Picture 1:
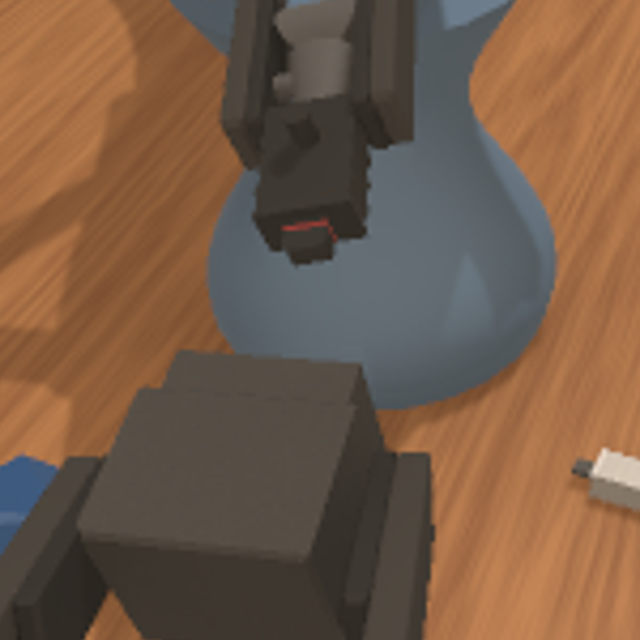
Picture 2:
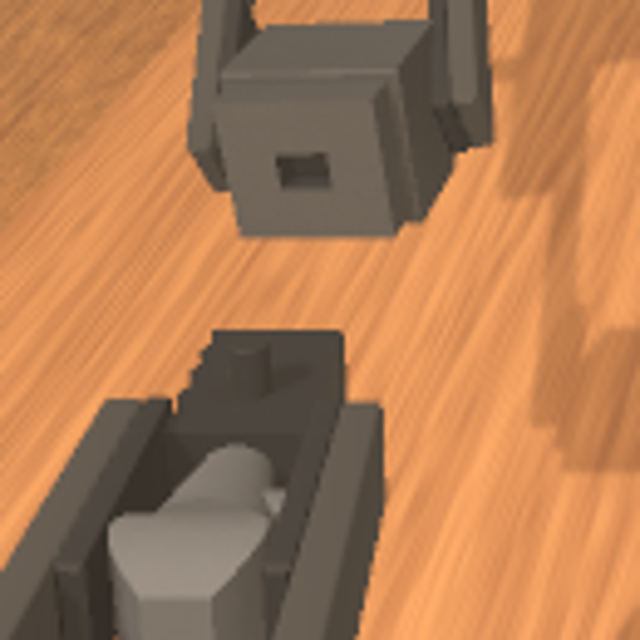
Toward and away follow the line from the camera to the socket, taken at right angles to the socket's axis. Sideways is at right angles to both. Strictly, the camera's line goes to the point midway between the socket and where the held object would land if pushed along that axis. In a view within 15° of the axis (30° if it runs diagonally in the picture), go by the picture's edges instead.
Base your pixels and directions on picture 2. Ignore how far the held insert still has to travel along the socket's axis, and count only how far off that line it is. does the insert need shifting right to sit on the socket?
no

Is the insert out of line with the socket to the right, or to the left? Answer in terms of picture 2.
right

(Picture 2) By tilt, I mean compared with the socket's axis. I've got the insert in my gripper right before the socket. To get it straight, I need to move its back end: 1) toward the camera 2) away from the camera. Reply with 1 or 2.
2

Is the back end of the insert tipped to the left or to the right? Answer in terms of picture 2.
right

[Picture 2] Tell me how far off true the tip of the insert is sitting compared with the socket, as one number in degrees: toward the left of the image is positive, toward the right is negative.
5°

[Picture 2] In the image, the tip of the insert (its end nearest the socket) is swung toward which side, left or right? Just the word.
left
